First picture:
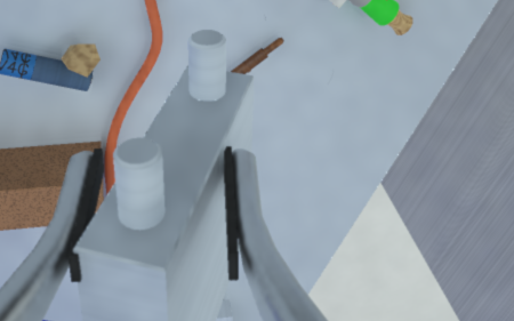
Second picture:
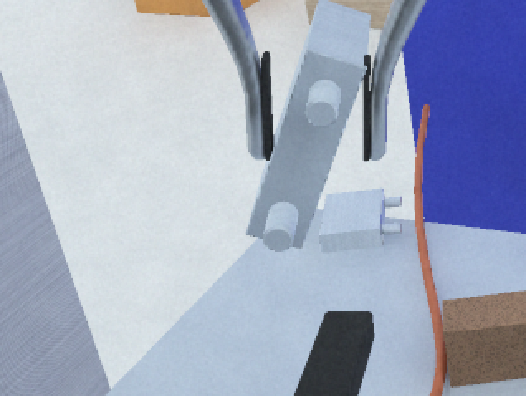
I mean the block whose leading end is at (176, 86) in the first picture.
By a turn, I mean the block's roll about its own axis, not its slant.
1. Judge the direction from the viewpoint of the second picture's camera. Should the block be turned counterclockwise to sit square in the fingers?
Yes
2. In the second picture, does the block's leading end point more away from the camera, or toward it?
Toward
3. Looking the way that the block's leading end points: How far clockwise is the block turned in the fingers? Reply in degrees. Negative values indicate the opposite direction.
-17
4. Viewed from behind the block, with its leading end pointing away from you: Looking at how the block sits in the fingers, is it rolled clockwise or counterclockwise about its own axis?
Counterclockwise
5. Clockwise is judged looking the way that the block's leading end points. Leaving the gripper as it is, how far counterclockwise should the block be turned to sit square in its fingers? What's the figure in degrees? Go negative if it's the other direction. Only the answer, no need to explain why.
-17
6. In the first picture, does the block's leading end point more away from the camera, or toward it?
Toward
